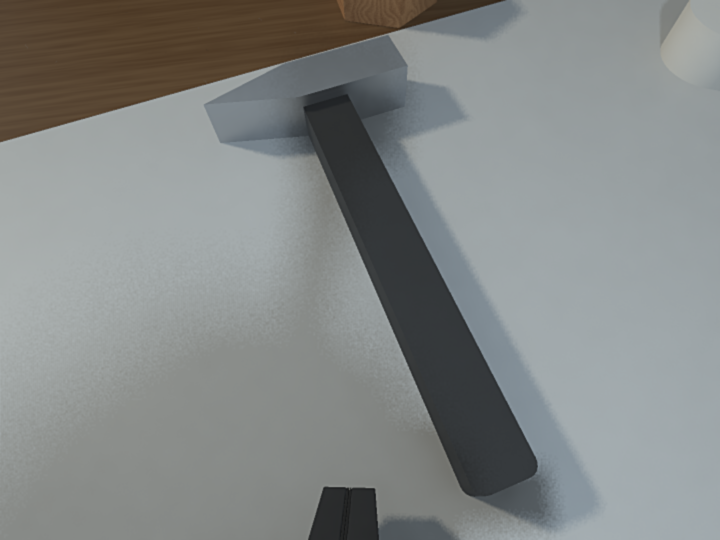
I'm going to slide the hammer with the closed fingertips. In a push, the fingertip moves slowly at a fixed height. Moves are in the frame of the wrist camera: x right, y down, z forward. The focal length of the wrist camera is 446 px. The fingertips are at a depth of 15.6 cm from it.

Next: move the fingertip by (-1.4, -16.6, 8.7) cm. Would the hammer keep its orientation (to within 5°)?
No.
